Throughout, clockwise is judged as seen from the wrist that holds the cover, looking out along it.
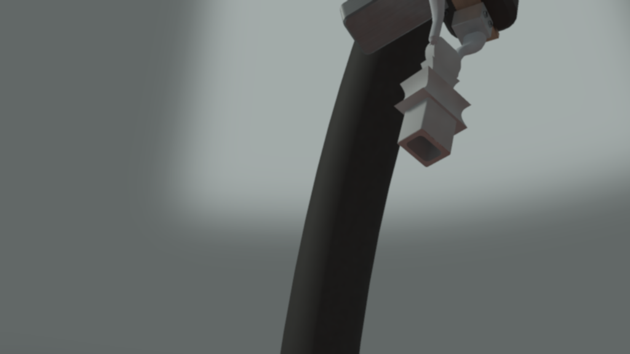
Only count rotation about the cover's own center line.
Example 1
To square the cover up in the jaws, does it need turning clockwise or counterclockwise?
counterclockwise
